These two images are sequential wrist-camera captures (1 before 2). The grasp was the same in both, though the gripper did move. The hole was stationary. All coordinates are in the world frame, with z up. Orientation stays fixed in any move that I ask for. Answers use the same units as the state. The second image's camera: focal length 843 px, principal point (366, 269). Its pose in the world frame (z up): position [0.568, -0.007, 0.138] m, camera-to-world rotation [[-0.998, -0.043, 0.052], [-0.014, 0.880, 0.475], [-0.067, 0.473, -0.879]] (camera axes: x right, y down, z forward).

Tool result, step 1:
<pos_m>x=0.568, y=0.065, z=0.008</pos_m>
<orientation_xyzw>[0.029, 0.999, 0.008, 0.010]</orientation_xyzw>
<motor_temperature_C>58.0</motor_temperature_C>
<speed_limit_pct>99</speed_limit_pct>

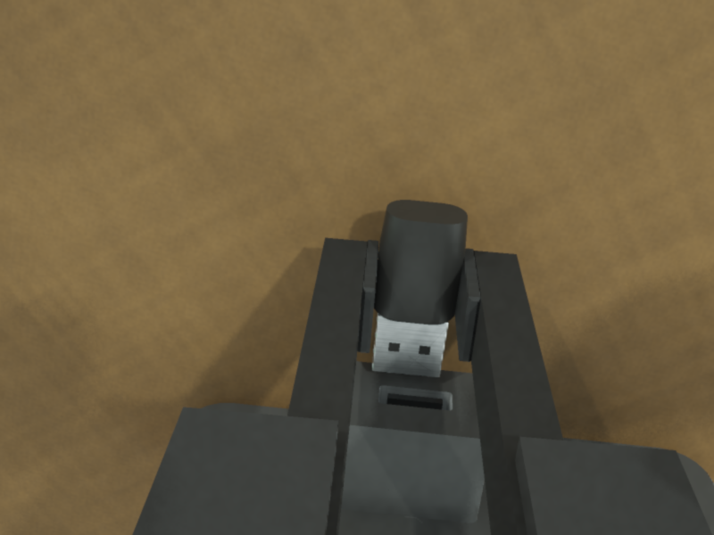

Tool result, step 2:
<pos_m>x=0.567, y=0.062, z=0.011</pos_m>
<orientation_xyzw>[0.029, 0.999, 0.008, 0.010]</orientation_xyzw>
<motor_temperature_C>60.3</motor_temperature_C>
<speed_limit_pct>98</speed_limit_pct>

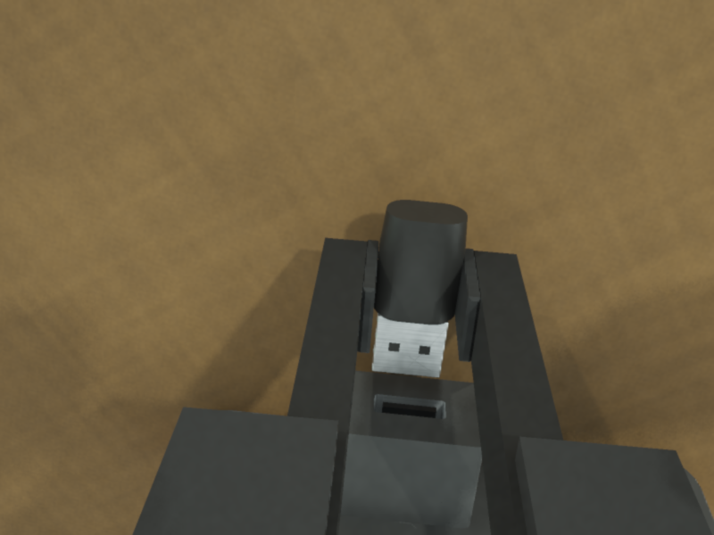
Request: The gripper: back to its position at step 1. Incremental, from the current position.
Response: x=0.001, y=0.003, z=-0.003
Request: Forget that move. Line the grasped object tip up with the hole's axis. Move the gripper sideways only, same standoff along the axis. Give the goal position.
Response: x=0.566, y=0.062, z=0.015
